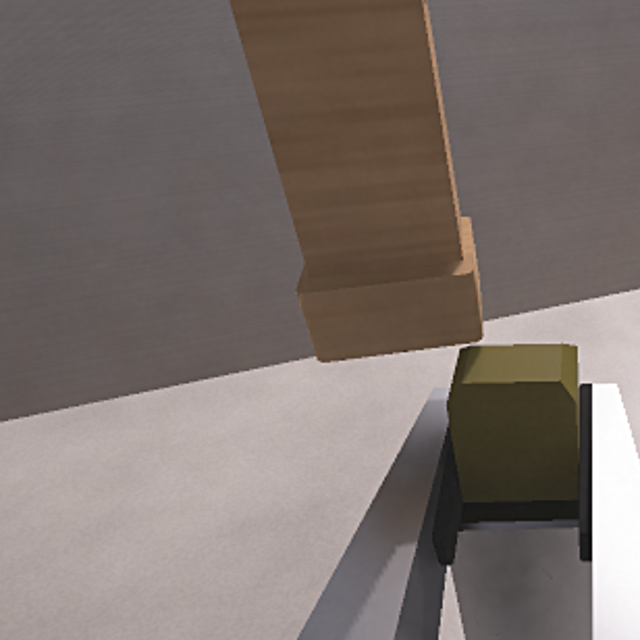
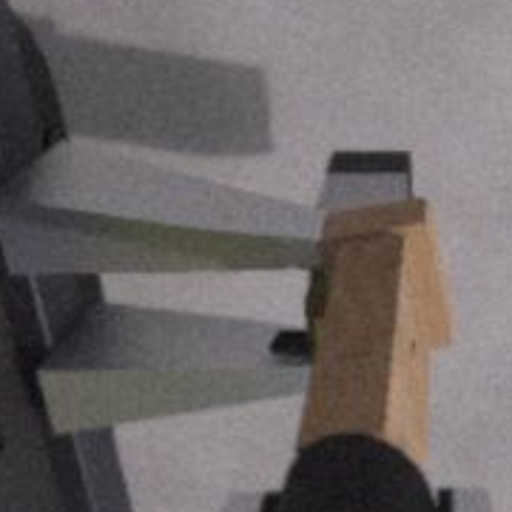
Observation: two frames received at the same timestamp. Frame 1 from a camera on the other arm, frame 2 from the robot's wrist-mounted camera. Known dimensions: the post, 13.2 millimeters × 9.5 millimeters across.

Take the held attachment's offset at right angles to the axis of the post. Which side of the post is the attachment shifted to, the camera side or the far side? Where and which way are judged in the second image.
The camera side, 14.5 mm.
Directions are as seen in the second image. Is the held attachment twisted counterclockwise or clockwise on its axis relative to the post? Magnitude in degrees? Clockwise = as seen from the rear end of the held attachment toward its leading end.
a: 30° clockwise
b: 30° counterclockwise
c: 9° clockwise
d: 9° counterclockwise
d
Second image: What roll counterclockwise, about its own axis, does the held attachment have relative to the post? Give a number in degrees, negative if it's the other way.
9
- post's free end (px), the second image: (340, 348)
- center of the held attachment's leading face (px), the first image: (404, 319)
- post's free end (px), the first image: (513, 362)
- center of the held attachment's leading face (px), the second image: (390, 265)
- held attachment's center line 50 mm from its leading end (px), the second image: (361, 500)
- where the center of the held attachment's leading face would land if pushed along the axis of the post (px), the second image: (390, 263)
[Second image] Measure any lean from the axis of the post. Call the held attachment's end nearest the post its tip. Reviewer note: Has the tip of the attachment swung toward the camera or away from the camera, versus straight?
The tip has swung 2° away from the camera.
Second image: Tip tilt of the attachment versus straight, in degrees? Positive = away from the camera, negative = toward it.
+2°
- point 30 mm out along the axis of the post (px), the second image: (309, 482)
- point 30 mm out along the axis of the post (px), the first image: (484, 81)
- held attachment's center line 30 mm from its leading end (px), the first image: (346, 49)
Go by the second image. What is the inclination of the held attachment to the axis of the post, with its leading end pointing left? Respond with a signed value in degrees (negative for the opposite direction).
1
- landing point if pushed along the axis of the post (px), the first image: (405, 322)
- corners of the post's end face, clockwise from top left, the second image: (314, 316), (360, 316), (365, 378), (320, 378)
